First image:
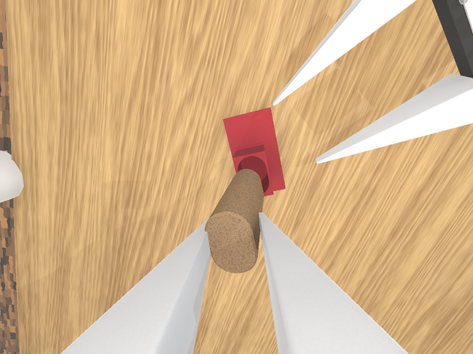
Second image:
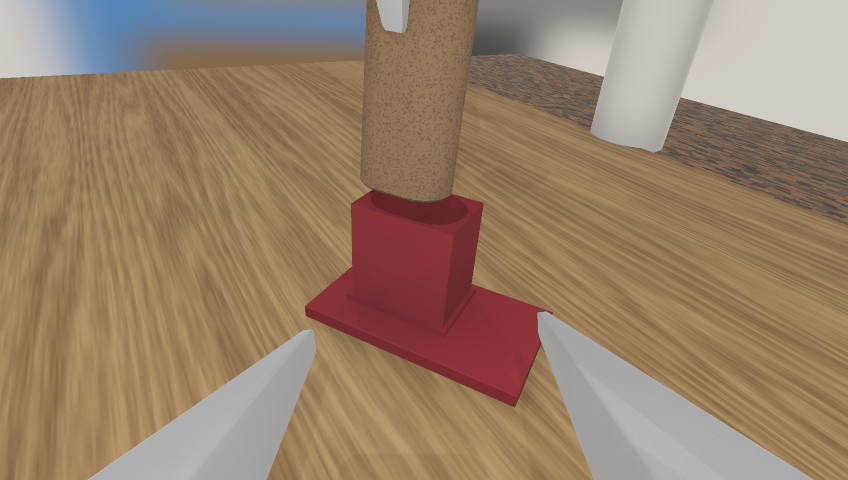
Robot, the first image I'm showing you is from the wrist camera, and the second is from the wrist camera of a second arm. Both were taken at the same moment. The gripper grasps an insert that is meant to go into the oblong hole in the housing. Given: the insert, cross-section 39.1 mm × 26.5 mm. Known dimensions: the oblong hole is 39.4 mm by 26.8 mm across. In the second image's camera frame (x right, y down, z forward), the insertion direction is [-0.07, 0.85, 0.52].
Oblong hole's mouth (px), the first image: [253, 176]
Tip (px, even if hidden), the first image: [248, 188]
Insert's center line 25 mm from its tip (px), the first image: [245, 198]
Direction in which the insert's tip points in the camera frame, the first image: [0.16, -0.29, 0.94]
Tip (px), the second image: [405, 186]
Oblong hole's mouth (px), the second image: [418, 203]
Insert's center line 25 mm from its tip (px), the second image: [410, 125]
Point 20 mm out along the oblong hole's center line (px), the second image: [422, 154]
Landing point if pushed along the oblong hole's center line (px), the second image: [405, 190]
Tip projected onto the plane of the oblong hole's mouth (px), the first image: [248, 187]
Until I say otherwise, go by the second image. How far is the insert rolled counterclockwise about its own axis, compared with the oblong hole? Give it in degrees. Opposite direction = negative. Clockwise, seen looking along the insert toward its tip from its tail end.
0
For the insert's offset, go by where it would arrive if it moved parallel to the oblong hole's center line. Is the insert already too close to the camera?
No
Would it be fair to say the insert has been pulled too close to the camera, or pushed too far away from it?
pushed
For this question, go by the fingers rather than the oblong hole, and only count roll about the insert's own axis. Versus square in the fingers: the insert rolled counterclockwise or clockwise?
Counterclockwise
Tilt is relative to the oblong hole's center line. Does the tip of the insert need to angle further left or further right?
Further right
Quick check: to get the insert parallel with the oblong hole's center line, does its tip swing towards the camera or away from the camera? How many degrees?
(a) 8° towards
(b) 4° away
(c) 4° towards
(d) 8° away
b
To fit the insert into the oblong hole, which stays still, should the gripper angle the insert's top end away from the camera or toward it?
Angle the top end 4 degrees toward the camera.
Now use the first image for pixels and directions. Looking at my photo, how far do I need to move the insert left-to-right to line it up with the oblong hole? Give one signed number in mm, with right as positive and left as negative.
+3.7 mm
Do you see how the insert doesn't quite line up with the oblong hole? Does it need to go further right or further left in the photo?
It needs to go further right.
